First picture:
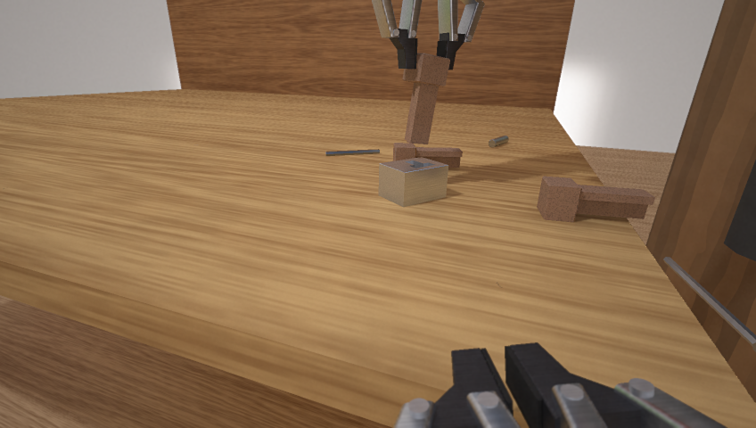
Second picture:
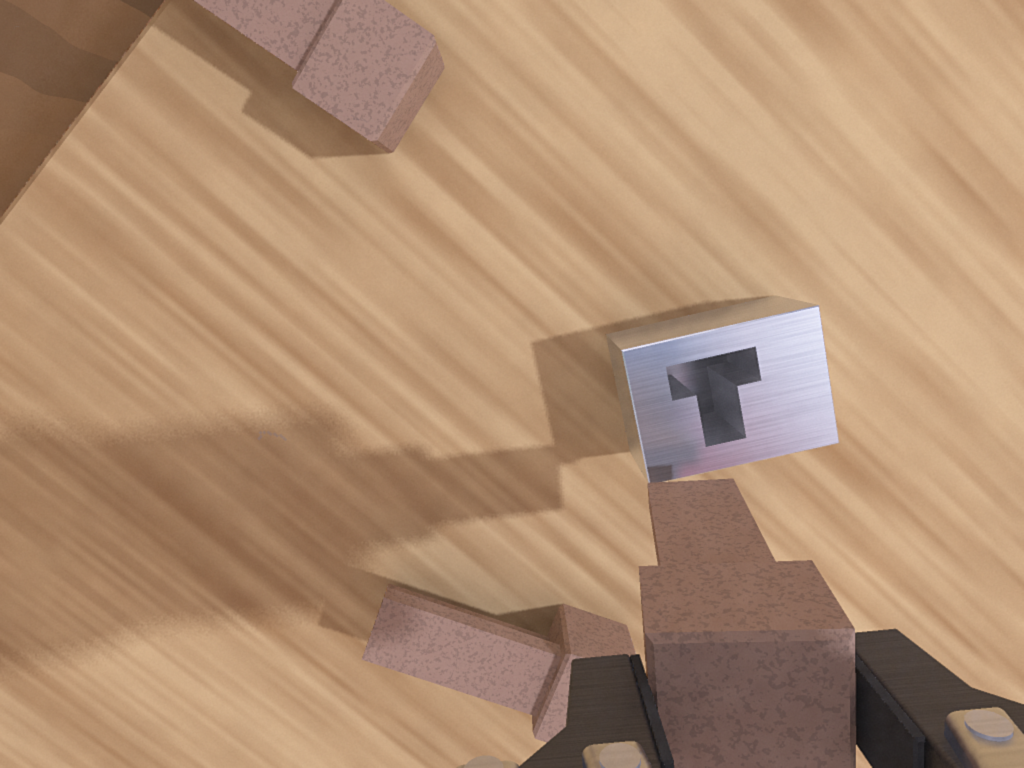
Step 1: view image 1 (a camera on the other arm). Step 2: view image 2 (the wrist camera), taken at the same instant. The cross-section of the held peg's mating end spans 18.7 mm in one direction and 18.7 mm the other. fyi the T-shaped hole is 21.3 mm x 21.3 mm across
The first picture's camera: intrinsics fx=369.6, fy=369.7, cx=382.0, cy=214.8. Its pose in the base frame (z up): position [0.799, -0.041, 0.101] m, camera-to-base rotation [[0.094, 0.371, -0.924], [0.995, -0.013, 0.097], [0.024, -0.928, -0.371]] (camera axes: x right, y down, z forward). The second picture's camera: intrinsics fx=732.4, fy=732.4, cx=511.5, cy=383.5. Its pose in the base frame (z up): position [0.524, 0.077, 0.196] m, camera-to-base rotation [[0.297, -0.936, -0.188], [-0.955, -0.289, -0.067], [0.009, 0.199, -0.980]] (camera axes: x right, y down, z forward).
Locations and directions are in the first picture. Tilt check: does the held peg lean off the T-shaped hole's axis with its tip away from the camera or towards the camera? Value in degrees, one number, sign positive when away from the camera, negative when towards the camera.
-4
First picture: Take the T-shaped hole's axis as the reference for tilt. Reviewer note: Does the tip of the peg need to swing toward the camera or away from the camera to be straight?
The tip needs to swing 4° away from the camera.
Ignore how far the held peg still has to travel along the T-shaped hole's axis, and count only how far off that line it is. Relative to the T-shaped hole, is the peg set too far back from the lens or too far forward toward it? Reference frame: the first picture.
Too far back from the lens, 25.7 mm.
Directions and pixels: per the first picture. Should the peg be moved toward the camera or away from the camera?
toward the camera
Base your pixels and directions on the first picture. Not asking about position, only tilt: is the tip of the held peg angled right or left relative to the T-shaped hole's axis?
left
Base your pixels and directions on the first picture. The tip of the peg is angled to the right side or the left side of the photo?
It is angled to the left side.
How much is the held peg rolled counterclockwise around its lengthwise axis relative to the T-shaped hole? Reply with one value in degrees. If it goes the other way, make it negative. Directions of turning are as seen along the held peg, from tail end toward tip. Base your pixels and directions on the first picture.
-7
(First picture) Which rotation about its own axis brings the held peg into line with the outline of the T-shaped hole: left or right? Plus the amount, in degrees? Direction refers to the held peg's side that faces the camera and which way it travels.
7° right
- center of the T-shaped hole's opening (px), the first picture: (417, 163)
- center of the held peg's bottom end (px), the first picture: (413, 141)
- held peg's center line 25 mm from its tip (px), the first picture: (418, 112)
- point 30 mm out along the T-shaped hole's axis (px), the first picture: (419, 126)
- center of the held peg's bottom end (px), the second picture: (692, 520)
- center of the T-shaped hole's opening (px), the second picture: (718, 400)
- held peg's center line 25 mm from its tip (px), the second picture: (706, 570)
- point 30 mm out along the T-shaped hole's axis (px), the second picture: (762, 434)
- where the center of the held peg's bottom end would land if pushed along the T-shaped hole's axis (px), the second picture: (678, 499)
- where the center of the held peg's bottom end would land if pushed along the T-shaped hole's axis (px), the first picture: (412, 156)
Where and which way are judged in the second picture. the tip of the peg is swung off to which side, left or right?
right
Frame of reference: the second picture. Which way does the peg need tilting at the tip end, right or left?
Left
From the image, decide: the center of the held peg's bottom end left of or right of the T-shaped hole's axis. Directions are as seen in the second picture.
left
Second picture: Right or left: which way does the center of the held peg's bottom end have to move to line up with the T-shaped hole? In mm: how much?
8.3 mm right
